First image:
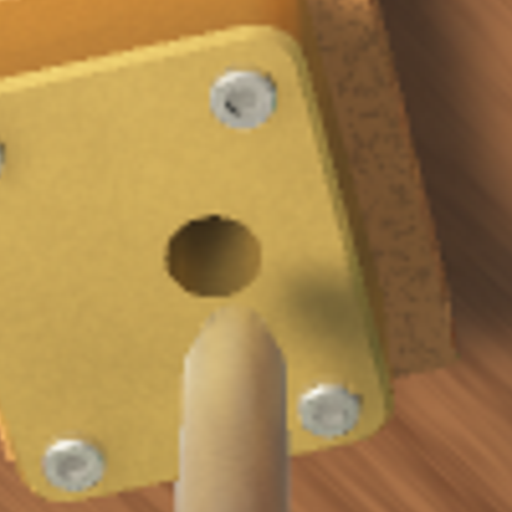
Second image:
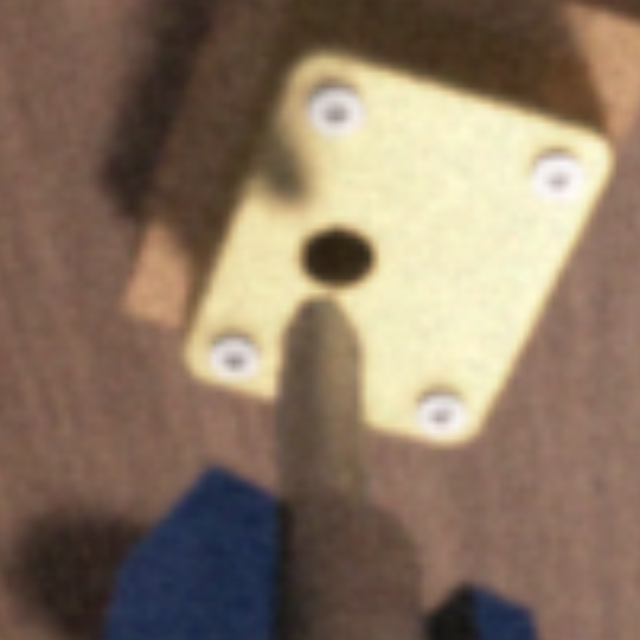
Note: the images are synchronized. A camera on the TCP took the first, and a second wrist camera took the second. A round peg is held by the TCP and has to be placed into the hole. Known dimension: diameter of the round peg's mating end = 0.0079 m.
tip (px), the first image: [235, 331]
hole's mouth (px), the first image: [213, 257]
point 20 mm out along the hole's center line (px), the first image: [209, 411]
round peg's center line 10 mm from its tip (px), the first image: [234, 415]
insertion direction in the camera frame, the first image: [-0.05, -0.37, 0.93]
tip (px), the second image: [320, 314]
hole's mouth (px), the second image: [337, 258]
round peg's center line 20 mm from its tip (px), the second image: [321, 449]
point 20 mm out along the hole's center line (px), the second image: [338, 384]
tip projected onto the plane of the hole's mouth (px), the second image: [320, 251]
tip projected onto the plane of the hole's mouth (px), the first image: [236, 254]

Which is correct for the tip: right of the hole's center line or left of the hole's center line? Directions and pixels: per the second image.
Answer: left

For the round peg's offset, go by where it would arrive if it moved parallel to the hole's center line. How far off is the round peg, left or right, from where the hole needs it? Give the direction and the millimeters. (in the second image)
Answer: 1.7 mm left
